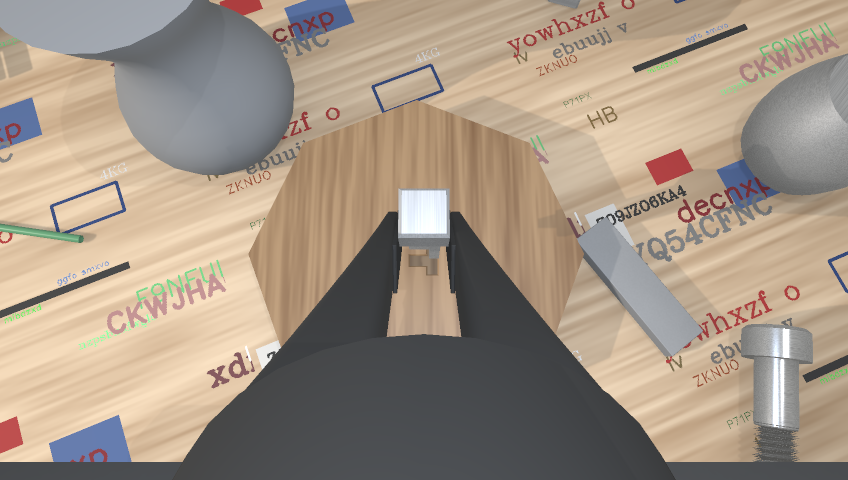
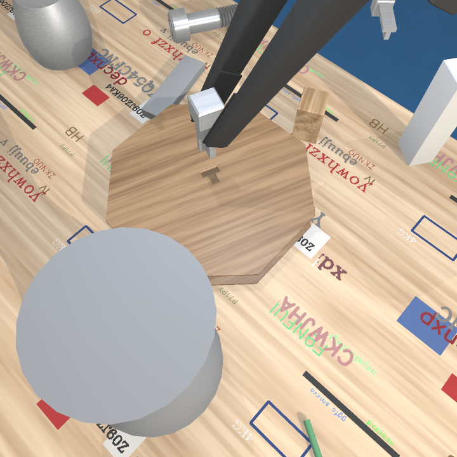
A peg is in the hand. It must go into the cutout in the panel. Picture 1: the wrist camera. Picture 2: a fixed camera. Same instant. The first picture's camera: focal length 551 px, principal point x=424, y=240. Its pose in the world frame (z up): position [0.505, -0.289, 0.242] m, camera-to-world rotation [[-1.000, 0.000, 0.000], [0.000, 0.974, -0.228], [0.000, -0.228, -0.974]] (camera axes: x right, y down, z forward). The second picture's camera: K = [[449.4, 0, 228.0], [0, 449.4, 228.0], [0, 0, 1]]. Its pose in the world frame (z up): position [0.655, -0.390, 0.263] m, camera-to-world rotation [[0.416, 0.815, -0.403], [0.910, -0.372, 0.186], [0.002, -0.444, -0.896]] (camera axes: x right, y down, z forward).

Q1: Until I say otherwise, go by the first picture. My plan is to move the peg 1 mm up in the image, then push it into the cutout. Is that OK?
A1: No. That move goes the wrong way. Move the peg 1 mm down in the image. Then push it straight in.
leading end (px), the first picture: x=424, y=244
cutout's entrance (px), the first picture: x=423, y=260
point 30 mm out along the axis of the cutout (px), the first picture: x=423, y=244
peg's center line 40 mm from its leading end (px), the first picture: x=424, y=214
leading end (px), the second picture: x=209, y=150
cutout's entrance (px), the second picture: x=212, y=175
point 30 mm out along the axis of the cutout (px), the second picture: x=210, y=147
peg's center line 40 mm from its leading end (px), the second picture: x=206, y=104
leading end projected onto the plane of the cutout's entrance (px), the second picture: x=211, y=176
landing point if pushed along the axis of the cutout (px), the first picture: x=424, y=258
